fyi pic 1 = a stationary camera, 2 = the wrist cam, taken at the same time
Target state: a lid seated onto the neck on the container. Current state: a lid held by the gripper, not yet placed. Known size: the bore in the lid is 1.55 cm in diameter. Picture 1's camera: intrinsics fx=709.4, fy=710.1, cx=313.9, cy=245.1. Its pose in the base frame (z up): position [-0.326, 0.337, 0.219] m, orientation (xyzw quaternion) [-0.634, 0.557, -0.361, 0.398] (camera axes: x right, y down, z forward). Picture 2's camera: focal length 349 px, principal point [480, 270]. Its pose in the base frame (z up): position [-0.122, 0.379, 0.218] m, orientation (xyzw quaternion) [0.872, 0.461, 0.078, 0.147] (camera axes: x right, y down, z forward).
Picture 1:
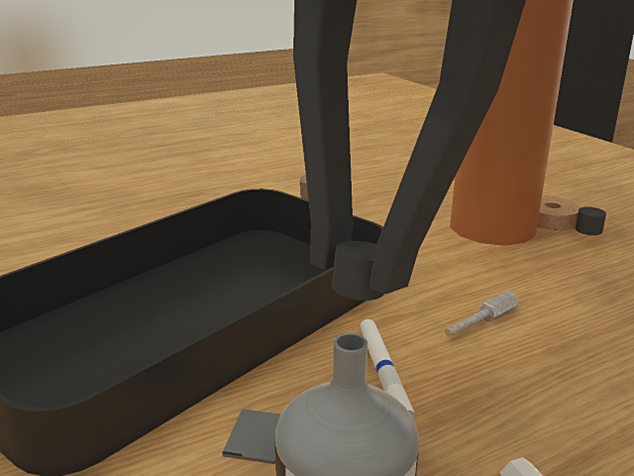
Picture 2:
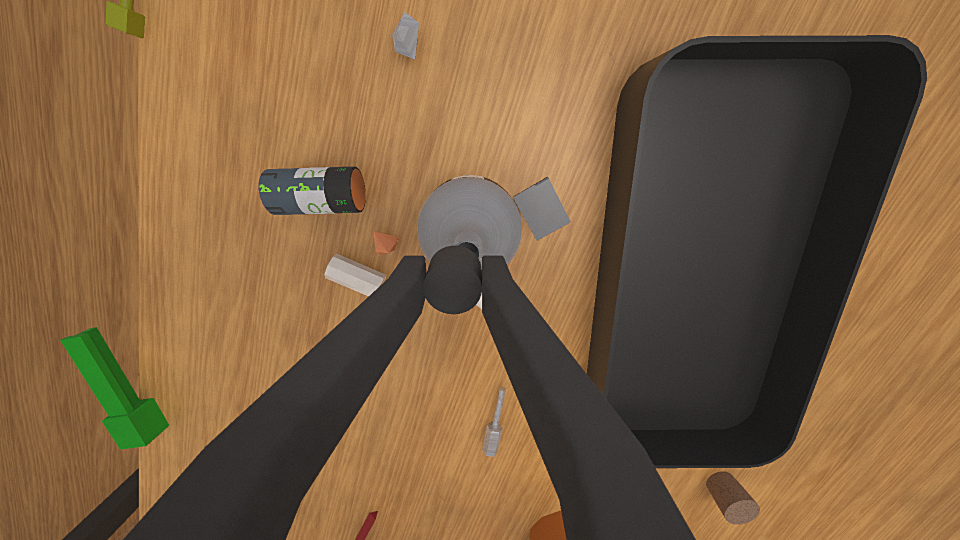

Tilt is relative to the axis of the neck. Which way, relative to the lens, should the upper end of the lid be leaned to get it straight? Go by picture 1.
Toward the lens
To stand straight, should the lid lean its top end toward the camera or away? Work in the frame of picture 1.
toward
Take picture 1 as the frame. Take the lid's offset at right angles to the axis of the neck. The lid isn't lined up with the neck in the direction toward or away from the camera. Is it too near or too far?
Too near
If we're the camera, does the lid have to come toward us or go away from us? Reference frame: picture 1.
away from us
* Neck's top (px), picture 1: [350, 342]
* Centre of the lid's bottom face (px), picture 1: [358, 289]
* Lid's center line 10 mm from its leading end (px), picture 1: [361, 264]
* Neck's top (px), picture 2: [466, 254]
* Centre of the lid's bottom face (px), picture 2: [455, 269]
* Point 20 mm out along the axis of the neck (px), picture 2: [465, 268]
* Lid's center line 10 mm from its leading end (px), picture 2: [453, 281]
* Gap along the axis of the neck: 25 mm
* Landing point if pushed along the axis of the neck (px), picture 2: [459, 251]
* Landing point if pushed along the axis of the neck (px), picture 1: [355, 346]
